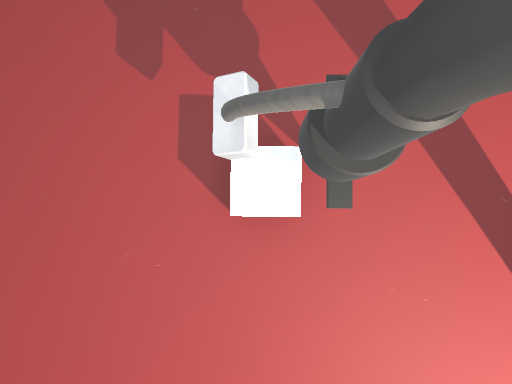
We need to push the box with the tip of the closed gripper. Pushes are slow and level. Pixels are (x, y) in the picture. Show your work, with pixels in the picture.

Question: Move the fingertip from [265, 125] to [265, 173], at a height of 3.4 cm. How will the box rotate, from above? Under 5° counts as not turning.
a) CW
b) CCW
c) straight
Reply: Center of mass: [265, 183]
The line of the push goes through the center of mass.
That leaves almost no lever to turn it.
Answer: c
